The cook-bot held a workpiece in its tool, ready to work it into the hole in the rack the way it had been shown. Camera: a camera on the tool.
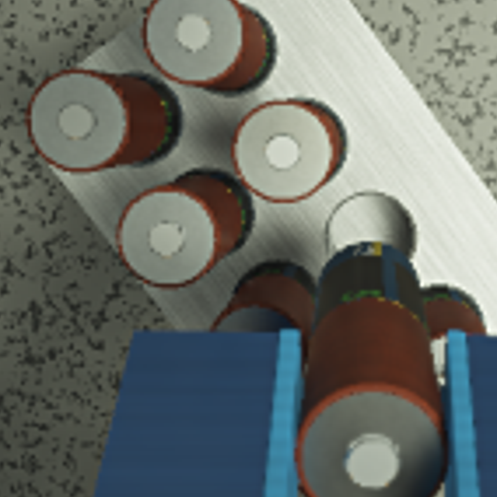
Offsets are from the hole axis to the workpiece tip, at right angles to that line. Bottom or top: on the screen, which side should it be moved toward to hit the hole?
top

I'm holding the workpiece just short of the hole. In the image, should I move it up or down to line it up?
up

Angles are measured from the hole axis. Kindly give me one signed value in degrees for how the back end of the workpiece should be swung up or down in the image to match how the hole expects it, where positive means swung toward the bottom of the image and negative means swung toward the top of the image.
-8.0°

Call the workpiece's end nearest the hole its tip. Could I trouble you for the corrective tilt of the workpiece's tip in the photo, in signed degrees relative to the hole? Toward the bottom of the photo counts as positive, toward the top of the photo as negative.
+8.0°

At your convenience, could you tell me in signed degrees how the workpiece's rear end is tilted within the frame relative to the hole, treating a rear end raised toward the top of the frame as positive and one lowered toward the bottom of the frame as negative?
-8.0°
